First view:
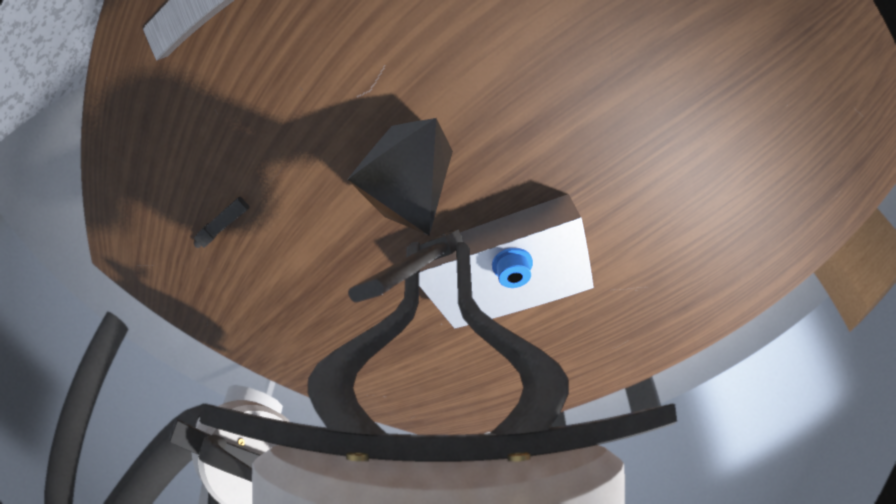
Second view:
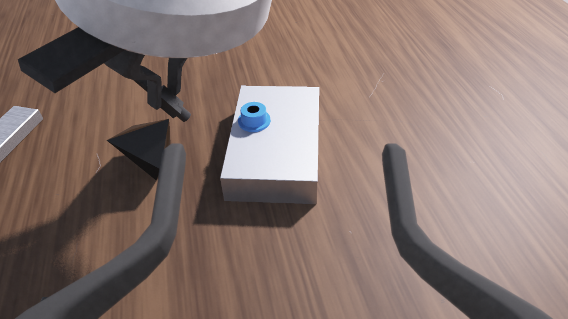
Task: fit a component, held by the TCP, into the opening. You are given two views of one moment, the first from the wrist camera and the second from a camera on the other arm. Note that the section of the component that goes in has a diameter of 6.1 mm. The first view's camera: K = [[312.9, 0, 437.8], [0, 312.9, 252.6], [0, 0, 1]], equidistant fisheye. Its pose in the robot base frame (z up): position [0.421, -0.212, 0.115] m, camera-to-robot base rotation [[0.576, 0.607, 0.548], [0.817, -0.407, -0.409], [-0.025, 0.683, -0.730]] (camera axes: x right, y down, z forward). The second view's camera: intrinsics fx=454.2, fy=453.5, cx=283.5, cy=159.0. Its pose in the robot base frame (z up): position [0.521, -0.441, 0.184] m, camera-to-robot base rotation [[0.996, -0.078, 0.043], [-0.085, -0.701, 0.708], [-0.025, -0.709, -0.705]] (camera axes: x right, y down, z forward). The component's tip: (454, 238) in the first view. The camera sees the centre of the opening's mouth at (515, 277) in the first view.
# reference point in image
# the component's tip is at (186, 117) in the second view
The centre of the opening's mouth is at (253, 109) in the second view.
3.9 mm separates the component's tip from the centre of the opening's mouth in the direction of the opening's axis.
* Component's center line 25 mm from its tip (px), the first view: (428, 253)
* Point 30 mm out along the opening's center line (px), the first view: (525, 338)
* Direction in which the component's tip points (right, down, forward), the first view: [0.33, -0.21, 0.92]
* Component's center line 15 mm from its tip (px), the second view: (165, 99)
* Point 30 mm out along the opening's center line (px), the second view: (248, 62)
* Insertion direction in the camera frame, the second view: [0.03, 0.71, 0.70]
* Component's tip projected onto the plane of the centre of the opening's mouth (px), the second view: (188, 123)
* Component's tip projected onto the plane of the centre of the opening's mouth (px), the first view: (453, 231)

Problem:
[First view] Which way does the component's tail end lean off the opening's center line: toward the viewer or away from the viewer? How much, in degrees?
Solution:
Toward, 33°

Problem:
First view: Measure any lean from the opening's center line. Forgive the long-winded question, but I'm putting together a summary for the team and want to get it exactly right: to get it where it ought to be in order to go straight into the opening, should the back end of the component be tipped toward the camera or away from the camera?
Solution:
Away

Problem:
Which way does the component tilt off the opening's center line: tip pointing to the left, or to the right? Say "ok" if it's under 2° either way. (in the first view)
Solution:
Right

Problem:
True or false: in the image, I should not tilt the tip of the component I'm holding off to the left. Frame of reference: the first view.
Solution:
False

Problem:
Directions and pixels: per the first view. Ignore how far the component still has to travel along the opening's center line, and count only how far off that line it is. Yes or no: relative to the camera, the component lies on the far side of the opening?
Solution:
No
